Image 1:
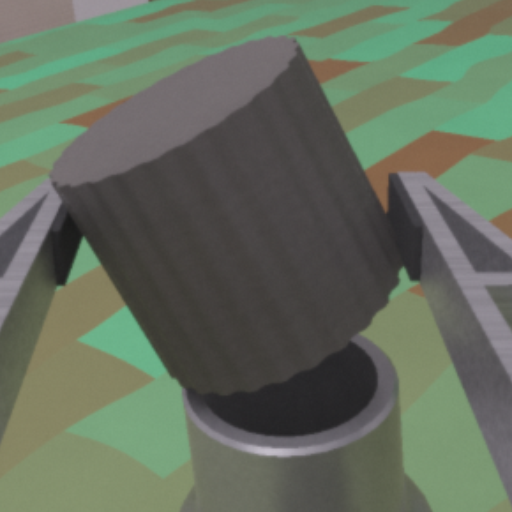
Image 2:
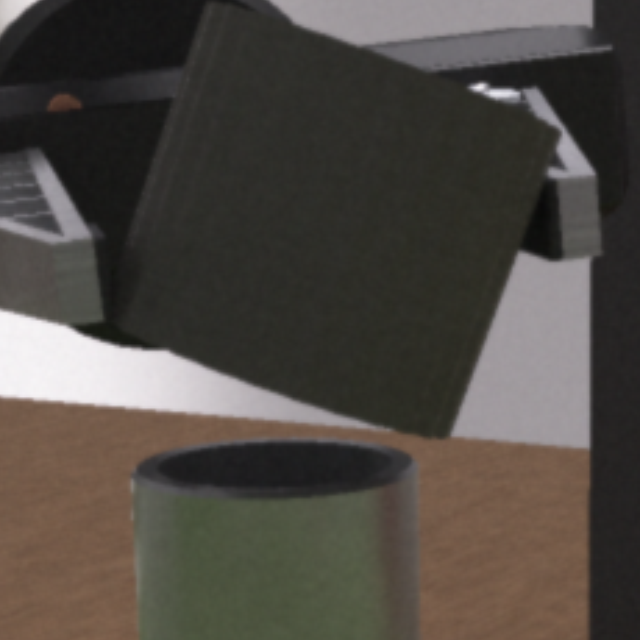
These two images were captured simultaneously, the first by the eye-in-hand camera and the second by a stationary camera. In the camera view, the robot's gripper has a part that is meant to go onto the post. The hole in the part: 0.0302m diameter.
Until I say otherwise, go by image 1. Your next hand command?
Swing the part's top 21° right, pivoting on its bottom. Shift the part 3.9 mm towards the camera. Then guide it straight on.
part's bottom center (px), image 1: (280, 298)
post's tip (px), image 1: (288, 376)
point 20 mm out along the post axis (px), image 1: (274, 238)
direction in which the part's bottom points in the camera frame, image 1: [0.47, 0.85, 0.23]
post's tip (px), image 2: (274, 463)
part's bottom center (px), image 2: (277, 374)
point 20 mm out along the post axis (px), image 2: (267, 258)
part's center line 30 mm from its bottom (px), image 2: (384, 69)
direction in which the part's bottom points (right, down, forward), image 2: [-0.34, 0.92, 0.18]
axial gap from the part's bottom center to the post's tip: 9.3 mm
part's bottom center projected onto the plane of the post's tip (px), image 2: (280, 471)
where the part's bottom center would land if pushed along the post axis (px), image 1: (286, 359)
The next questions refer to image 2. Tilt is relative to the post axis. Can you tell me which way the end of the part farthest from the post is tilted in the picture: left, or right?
Right
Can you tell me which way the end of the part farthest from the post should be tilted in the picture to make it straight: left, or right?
Left
